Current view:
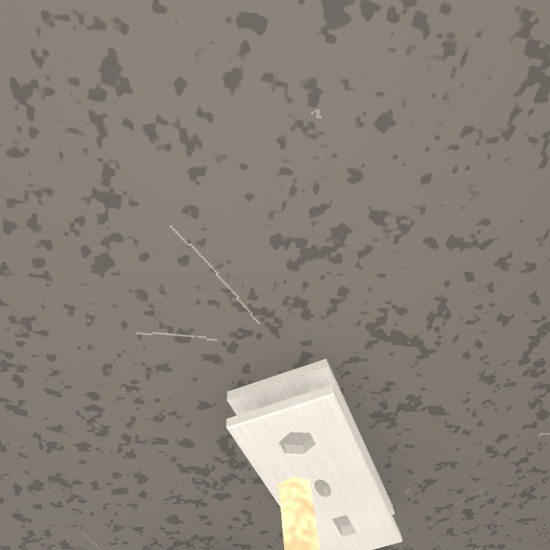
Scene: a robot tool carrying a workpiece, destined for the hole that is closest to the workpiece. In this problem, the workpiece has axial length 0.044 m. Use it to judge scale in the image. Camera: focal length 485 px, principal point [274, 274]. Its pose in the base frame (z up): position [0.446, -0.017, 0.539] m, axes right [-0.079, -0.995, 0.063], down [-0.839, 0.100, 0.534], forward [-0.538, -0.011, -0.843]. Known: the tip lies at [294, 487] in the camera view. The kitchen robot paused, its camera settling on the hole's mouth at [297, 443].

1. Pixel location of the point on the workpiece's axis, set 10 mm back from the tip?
[299, 530]
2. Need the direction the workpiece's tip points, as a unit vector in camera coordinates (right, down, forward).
[-0.08, -0.55, 0.83]
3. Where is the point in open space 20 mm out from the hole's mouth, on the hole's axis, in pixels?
[306, 518]
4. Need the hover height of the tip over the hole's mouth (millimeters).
14
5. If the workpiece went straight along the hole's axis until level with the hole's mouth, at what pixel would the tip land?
[289, 438]
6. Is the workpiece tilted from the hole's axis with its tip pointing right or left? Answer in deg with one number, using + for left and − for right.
1
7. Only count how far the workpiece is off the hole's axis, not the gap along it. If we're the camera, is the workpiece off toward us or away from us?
toward us
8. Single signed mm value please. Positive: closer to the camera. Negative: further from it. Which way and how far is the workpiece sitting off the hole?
2
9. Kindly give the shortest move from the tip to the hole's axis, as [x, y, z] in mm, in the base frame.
[-2.4, -1.9, 0.0]
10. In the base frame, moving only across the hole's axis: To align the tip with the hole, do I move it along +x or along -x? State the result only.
-x
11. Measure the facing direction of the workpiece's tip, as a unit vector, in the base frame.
[0.02, 0.01, -1.00]
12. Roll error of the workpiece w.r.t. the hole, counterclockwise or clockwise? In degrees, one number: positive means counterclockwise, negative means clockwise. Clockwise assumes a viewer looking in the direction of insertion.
-16
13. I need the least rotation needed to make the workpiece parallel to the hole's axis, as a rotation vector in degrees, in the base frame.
[-1, 1, 0]
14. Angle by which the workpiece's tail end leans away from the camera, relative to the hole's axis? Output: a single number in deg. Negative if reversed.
1
